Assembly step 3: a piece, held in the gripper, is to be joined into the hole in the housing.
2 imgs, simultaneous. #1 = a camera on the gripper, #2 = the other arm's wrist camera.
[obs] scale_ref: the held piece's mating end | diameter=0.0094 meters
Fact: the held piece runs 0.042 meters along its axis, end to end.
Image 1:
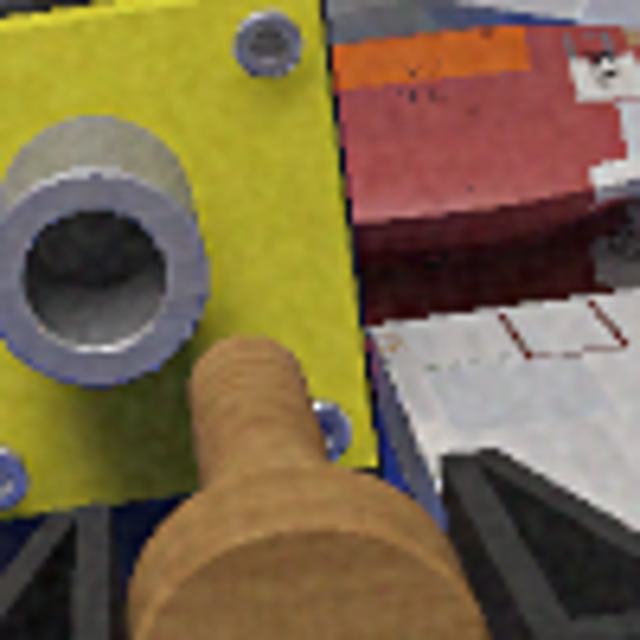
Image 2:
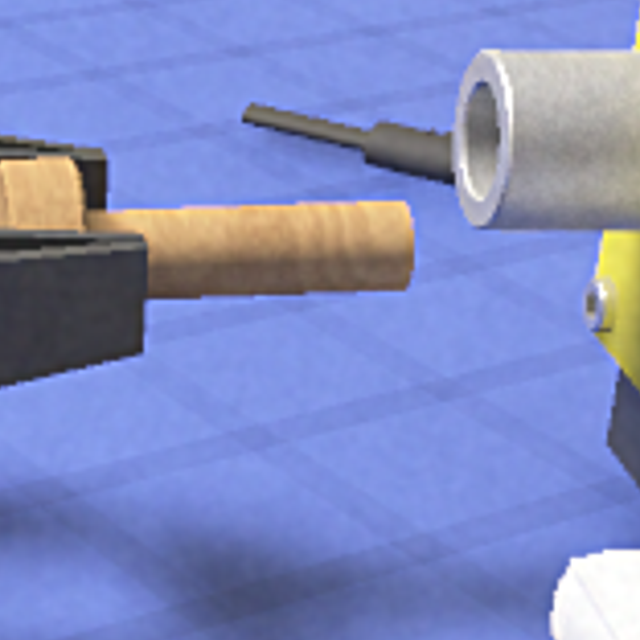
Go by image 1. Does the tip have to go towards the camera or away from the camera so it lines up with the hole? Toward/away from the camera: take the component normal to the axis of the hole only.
towards
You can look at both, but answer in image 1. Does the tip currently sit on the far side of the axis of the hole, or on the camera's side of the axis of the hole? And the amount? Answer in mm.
far side, 7.4 mm
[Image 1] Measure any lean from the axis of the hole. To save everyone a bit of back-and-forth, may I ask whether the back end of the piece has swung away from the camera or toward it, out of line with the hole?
Away
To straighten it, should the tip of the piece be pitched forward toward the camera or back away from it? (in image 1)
The tip should be pitched back away from the camera.
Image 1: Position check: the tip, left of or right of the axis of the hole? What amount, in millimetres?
right, 11.2 mm
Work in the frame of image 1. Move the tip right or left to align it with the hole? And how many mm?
left, 11.2 mm
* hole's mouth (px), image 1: (95, 280)
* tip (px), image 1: (247, 390)
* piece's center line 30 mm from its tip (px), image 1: (288, 579)
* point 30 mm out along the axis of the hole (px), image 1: (94, 408)
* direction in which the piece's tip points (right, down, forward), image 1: [0.00, -0.27, 0.96]
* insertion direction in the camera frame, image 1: [0.00, -0.23, 0.97]
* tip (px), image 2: (402, 245)
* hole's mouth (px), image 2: (480, 140)
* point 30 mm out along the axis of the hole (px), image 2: (205, 138)
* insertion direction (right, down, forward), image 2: [0.99, 0.00, 0.14]
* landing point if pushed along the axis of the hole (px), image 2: (500, 245)
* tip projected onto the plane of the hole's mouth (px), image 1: (236, 346)
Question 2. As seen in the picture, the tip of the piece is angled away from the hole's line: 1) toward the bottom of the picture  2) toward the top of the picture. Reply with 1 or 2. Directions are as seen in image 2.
2
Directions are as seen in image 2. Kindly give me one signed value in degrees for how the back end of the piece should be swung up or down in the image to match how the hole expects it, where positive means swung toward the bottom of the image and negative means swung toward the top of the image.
-2°
